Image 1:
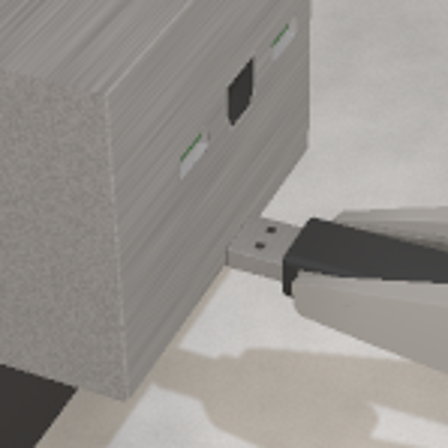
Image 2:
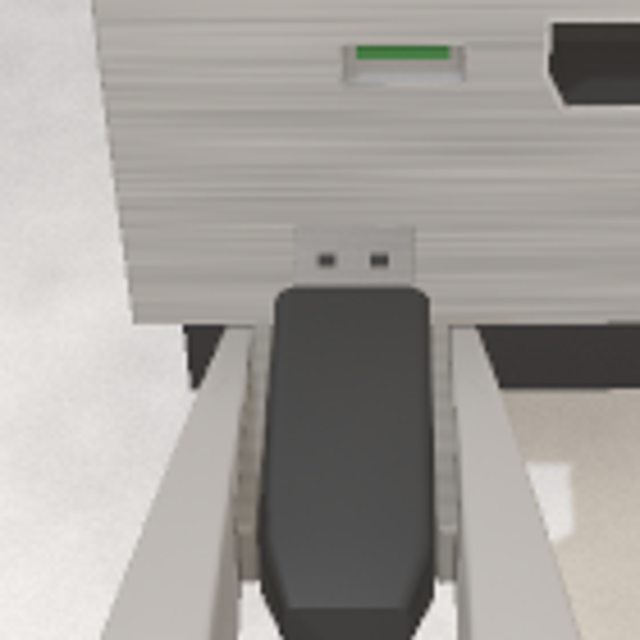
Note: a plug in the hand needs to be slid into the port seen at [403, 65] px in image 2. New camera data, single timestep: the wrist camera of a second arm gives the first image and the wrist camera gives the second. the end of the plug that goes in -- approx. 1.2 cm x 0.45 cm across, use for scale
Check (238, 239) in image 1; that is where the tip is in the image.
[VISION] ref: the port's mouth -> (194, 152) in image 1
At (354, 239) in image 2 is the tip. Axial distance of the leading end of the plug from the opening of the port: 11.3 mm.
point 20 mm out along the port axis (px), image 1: (291, 177)
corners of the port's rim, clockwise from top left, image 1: (207, 124), (208, 145), (180, 181), (179, 159)
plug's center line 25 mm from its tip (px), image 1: (361, 272)
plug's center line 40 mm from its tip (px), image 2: (348, 545)
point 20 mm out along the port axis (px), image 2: (404, 189)
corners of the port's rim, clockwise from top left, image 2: (341, 45), (464, 44), (463, 85), (342, 85)
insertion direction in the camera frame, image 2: [0.00, -0.58, 0.81]
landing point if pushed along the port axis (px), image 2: (355, 171)
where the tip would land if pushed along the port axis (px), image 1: (184, 225)

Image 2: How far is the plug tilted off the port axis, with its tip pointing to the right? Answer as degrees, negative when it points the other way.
0.0

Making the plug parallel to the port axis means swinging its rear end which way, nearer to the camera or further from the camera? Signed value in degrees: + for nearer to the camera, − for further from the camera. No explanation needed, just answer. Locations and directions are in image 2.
0.0

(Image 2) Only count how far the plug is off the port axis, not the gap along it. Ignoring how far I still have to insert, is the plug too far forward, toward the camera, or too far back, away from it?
It's too far back.

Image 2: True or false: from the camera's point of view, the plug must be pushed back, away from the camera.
False

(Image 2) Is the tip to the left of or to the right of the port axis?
left

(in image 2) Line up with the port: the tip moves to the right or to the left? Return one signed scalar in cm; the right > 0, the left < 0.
0.5

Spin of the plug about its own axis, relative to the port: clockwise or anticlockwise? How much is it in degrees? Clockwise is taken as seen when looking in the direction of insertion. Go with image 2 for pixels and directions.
clockwise, 0.3 degrees
